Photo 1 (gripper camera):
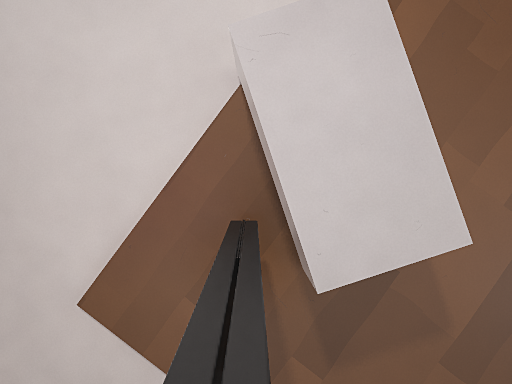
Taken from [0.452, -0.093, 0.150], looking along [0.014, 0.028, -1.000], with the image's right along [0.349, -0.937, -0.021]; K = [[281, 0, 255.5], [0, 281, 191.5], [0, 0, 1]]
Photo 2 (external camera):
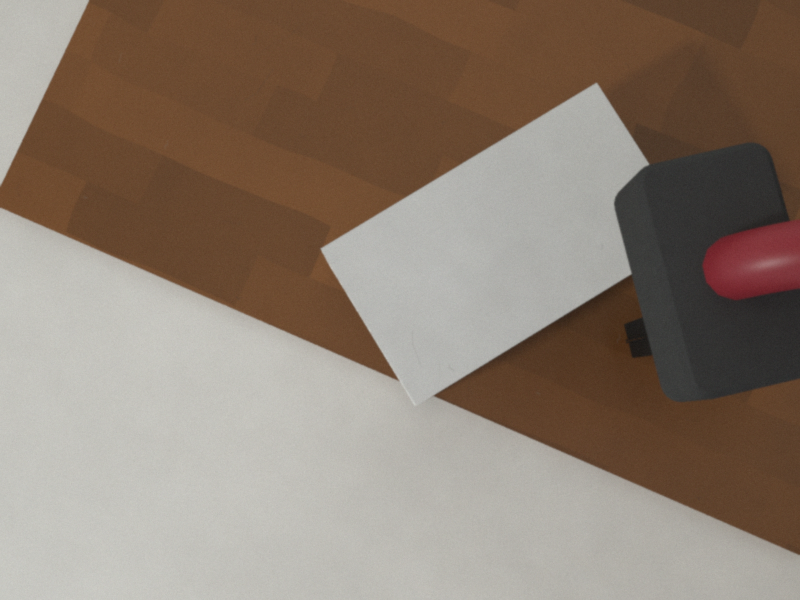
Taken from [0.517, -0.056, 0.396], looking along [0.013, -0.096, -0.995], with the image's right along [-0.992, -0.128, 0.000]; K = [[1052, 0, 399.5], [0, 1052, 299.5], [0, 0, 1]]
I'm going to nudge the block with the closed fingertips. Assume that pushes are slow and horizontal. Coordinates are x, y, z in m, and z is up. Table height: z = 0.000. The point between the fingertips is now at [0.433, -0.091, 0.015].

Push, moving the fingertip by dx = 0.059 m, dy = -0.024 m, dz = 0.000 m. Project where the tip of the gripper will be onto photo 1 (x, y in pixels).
[335, 137]

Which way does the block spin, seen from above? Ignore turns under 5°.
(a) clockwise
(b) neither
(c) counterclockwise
b
